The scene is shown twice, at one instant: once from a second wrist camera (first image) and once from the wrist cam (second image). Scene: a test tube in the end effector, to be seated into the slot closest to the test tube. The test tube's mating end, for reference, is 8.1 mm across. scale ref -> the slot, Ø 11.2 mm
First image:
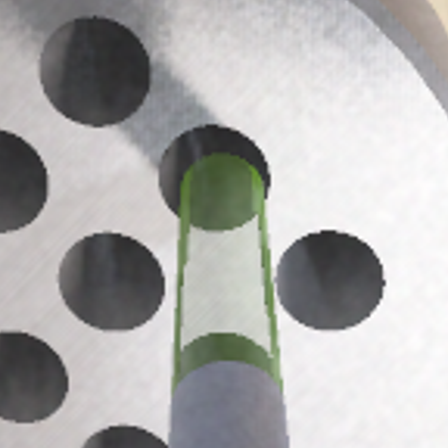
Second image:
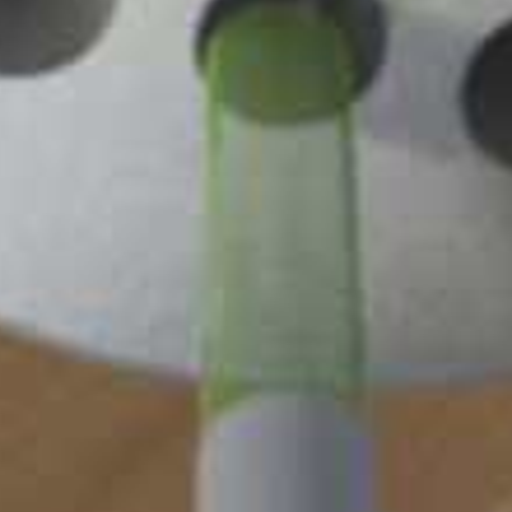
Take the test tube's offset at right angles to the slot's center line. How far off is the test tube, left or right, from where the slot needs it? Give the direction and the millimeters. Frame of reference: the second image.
1.0 mm left
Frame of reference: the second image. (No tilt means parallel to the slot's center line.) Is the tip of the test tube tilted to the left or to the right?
The tip is tilted to the right.
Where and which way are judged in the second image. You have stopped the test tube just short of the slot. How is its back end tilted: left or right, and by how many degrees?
Left, 7°
